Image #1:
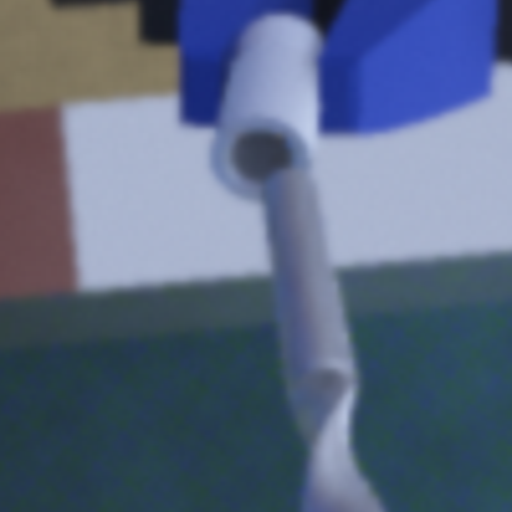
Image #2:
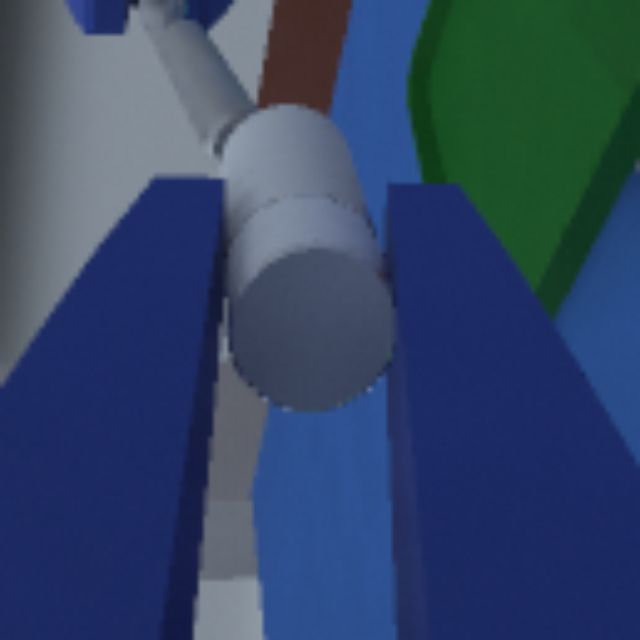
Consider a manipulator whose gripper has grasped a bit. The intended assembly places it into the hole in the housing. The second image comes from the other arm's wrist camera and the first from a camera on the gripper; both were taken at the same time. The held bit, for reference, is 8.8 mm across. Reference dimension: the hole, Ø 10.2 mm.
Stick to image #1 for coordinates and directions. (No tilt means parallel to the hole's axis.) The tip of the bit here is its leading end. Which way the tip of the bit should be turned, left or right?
It should be turned to the right.
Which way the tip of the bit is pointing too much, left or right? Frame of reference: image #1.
It points too much to the left.
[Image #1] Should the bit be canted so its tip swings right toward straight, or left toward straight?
Right
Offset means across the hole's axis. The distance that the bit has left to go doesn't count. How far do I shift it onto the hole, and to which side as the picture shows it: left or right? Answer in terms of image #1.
5.2 mm to the left
